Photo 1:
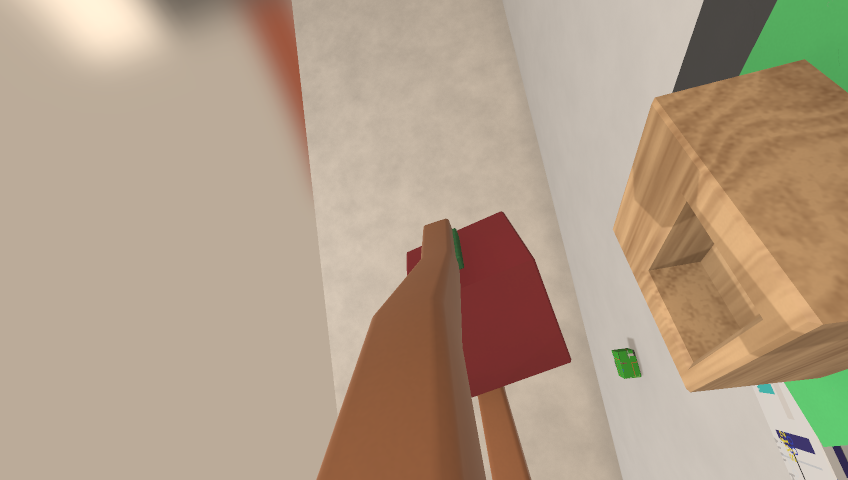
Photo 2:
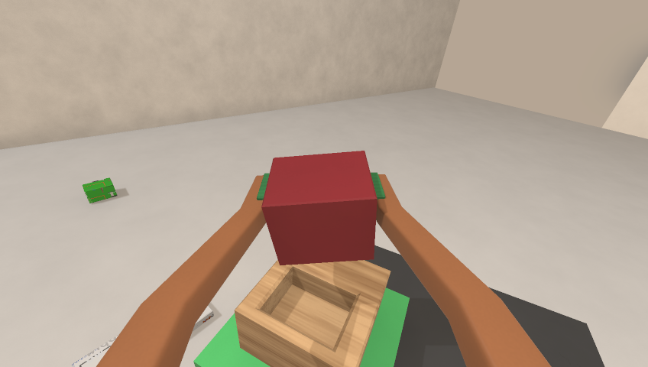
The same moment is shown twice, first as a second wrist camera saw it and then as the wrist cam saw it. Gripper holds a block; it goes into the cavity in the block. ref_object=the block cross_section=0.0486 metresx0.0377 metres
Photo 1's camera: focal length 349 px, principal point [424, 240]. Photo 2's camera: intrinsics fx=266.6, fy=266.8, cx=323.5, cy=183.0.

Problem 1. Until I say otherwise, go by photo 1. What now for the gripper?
Swing the block's back end 12° up in the image, pivoting on its leading end. Turn it 27° clockwise, as seen from its back end. Shift the block 10.4 mm down in the image and 3.0 mm towards the camera. Then push it straight in.
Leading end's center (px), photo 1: [536, 282]
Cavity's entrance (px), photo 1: [684, 287]
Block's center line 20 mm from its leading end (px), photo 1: [487, 302]
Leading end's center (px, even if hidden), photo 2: [325, 235]
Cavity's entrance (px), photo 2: [310, 300]
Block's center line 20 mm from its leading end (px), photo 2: [322, 209]
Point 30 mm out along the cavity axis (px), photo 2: [313, 267]
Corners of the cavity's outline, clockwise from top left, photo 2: [292, 264], [357, 293], [333, 347], [259, 307]
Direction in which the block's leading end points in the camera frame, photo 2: [0.08, 0.78, 0.62]
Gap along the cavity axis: 47.0 mm
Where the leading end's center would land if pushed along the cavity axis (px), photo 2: [319, 288]
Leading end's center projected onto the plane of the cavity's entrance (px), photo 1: [671, 258]

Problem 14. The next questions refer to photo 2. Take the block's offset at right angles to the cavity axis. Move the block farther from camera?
No

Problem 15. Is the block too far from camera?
Yes
